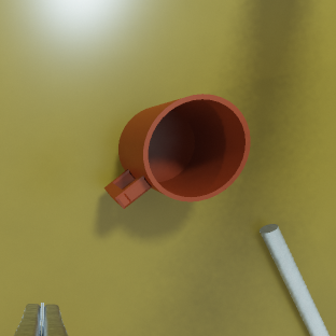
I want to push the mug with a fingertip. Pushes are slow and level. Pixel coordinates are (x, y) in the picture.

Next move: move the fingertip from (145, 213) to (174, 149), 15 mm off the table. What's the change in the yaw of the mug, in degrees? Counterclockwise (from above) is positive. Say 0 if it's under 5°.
24
